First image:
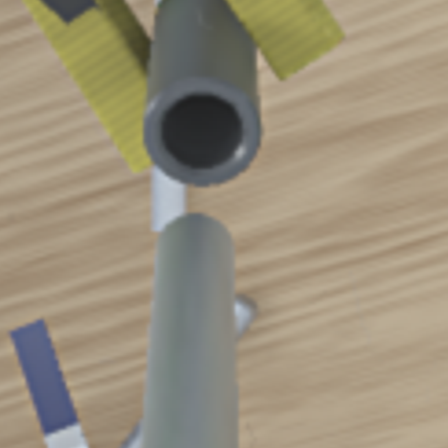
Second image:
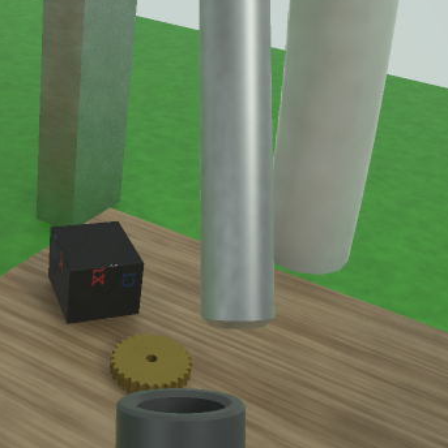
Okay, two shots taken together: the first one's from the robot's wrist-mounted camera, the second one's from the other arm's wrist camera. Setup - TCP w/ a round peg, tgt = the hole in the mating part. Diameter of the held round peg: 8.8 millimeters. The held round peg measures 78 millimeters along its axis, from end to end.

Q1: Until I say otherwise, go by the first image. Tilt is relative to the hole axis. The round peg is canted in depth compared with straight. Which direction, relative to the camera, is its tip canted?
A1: Away from the camera
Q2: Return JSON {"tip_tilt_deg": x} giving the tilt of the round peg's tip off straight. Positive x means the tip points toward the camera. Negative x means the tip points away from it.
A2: {"tip_tilt_deg": -1.6}
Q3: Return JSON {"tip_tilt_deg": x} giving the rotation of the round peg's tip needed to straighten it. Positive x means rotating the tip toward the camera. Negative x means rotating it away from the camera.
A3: {"tip_tilt_deg": 1.6}
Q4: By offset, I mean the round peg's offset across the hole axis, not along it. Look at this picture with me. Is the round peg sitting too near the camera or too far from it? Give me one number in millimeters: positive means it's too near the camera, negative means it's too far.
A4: -10.6 mm
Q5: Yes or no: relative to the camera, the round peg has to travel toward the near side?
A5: Yes
